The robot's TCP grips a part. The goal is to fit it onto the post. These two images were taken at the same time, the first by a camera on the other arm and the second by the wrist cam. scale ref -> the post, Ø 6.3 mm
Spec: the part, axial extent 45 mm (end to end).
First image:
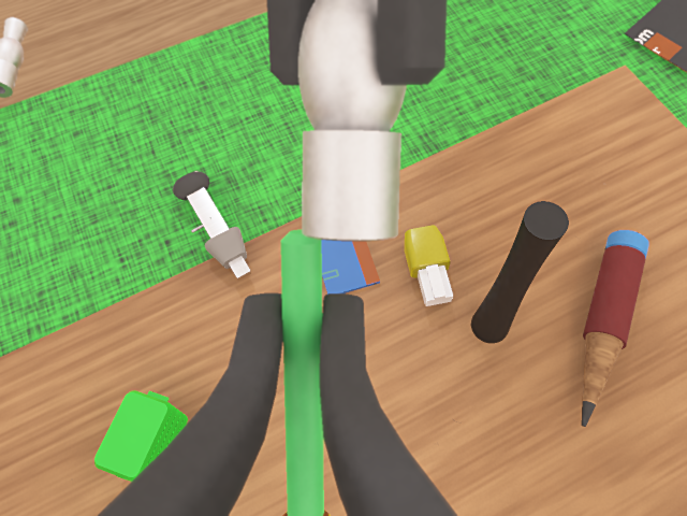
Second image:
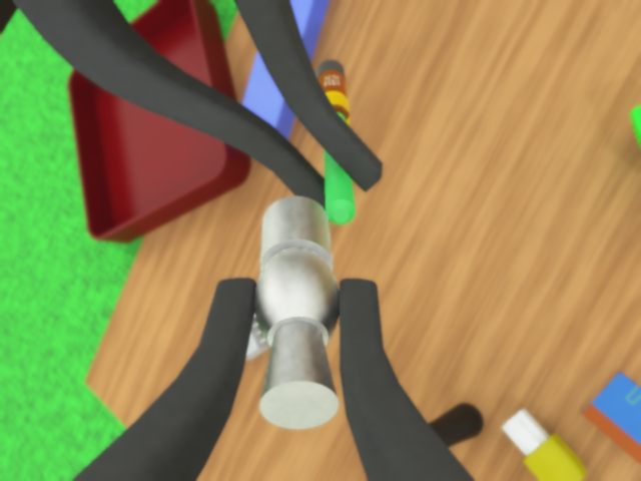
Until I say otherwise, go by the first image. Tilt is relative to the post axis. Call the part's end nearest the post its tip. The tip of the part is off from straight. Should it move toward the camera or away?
away
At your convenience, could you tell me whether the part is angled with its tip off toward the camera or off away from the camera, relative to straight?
Toward
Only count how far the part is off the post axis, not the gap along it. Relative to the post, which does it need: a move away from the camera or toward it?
away
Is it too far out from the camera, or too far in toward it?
Too far in toward the camera, 6 mm.
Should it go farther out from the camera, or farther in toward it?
Farther out from the camera, 6 mm.
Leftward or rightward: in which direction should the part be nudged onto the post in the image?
Leftward
